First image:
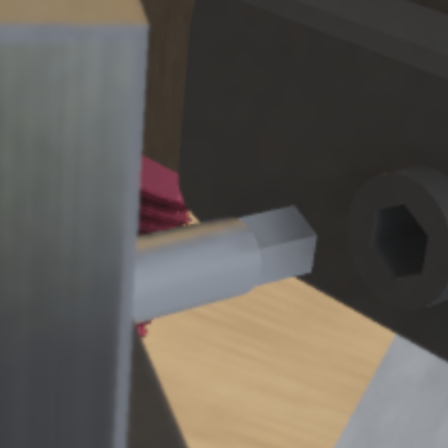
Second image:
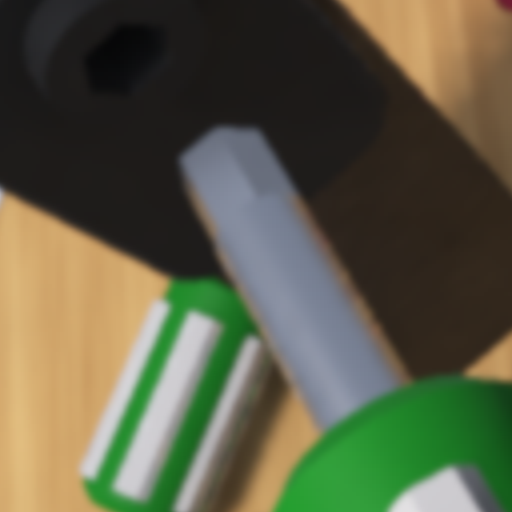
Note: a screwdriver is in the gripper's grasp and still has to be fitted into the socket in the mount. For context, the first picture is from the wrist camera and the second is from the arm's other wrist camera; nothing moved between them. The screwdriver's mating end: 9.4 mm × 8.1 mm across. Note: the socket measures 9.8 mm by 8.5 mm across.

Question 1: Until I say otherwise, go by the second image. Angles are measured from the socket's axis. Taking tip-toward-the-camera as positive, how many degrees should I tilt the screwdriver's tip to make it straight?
2 degrees

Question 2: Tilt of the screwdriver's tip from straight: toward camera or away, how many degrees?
Away, 2°

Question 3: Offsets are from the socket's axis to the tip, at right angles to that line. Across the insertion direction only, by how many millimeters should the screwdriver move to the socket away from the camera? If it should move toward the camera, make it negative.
-7 mm

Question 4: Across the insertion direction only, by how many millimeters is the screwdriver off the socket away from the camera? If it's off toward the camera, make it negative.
+7 mm

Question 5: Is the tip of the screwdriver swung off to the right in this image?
Yes.

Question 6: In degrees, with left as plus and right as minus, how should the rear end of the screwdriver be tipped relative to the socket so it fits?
-5°

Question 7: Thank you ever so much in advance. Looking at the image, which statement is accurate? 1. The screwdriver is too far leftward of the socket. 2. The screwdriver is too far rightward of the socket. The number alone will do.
2
